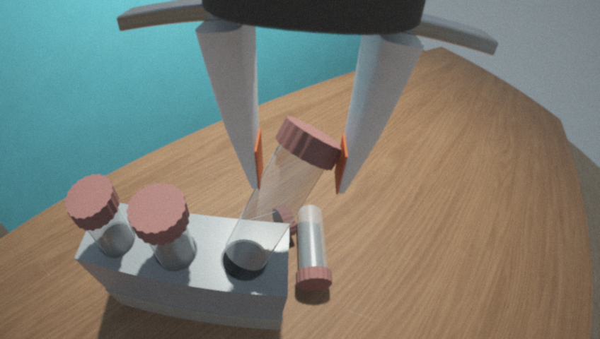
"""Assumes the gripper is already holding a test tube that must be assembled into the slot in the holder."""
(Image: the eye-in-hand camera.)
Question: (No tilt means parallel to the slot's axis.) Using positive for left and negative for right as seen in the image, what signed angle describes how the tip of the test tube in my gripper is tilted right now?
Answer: 26.1°

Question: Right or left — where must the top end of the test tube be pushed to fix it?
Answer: It must be pushed to the left.

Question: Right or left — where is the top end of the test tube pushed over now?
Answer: It is pushed over to the right.

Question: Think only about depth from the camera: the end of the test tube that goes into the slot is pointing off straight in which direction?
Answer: Toward the camera

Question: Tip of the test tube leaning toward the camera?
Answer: Yes
